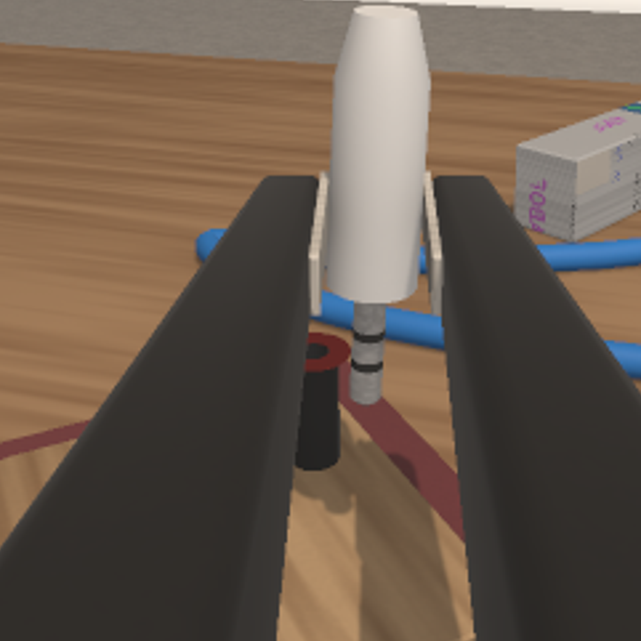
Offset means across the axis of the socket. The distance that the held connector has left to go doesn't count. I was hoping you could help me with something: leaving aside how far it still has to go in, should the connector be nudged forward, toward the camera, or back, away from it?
back

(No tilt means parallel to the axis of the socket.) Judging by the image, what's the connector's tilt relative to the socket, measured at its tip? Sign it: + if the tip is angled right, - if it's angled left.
-3°

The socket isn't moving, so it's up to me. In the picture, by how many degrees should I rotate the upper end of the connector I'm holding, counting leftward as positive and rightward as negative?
3°

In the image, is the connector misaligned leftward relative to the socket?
No

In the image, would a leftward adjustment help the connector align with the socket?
Yes

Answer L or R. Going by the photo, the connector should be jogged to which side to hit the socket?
L
